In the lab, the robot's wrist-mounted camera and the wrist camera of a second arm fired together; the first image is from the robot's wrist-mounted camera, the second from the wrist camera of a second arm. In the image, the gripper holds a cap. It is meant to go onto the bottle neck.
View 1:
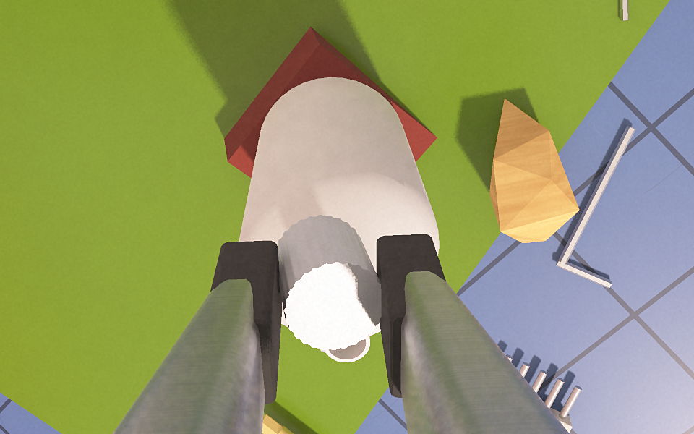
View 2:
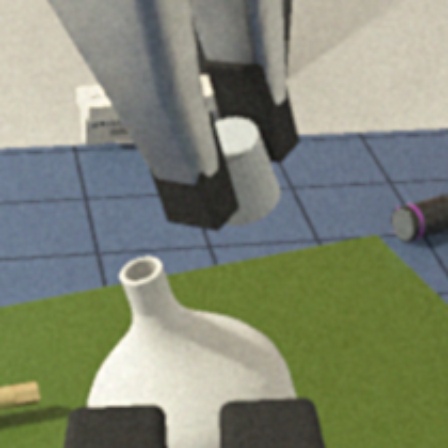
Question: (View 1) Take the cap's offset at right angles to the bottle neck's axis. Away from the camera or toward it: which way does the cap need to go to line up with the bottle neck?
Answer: away
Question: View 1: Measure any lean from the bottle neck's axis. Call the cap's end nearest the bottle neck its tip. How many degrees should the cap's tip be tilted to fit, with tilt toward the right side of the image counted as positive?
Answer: 7.9°
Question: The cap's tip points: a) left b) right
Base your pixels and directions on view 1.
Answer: a
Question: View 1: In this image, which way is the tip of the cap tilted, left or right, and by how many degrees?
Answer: Left, 7.9 degrees
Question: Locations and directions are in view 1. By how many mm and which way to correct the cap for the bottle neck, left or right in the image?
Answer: 5 mm right
